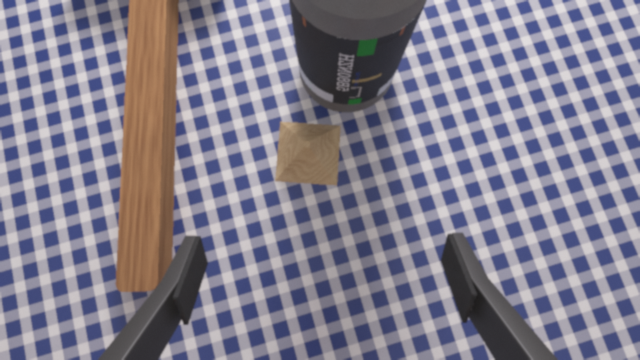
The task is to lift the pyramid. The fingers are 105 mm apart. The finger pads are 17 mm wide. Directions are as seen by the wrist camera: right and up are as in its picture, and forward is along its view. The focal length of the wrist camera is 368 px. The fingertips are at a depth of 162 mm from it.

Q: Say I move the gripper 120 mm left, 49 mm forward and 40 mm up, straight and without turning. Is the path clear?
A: Yes.

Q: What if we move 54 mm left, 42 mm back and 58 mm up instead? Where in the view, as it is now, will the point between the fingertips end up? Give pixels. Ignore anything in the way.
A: (159, 92)
